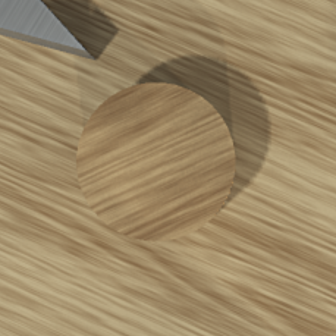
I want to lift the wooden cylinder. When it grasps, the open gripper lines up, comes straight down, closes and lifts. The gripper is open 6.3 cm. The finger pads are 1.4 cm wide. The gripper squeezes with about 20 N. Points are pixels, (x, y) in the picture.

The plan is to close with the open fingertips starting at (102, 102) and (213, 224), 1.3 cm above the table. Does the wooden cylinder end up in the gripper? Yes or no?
Yes
